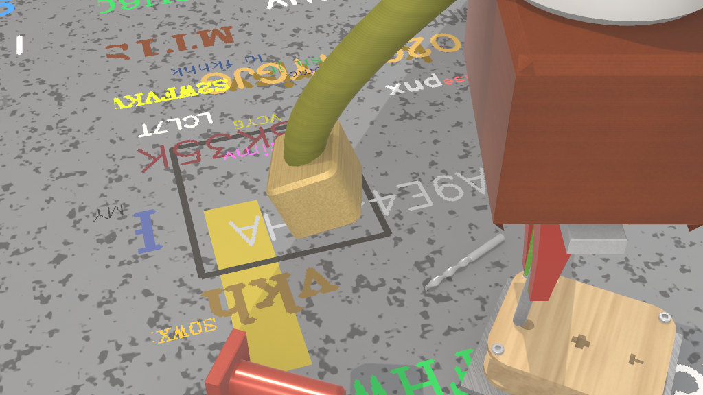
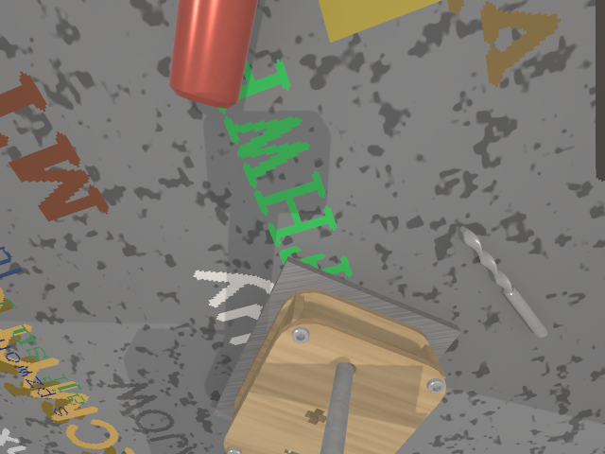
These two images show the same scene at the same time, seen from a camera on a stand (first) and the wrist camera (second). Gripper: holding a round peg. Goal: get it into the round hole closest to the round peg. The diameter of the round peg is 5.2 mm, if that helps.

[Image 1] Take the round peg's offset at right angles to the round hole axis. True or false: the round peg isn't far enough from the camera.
True

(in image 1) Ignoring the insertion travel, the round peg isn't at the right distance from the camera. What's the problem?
It's too close to the camera.

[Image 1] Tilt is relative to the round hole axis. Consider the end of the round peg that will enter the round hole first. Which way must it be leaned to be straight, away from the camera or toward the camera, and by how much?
Toward the camera, 10°

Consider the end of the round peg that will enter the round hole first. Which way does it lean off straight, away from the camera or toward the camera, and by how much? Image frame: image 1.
Away from the camera, 10°

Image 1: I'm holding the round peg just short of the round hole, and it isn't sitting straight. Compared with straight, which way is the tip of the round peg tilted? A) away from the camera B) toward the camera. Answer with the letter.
A

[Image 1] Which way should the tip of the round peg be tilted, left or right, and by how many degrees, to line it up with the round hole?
Right, 4 degrees

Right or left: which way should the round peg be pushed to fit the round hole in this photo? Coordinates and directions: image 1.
It should be pushed to the right.
